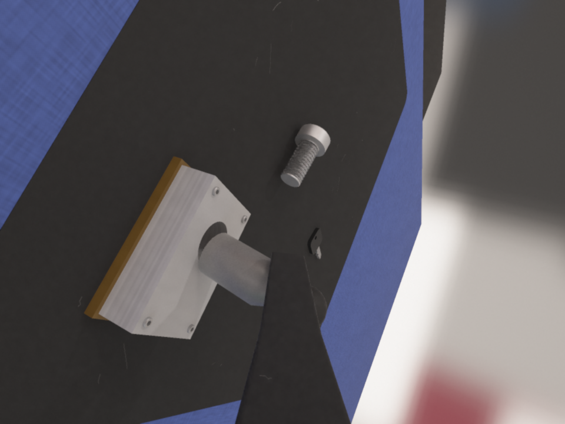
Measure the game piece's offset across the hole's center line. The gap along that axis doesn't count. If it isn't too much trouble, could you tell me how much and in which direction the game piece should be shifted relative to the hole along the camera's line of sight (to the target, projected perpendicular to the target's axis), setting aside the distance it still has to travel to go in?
2.1 mm toward the camera
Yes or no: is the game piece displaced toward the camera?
No
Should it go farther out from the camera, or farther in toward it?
Farther in toward the camera, 2.1 mm.
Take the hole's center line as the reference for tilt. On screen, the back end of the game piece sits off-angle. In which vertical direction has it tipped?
Down
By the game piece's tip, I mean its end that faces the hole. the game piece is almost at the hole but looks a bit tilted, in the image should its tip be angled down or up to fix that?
its tip should be angled down.
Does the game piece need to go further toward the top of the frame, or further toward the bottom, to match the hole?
Further toward the top
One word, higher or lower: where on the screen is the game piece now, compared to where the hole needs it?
lower
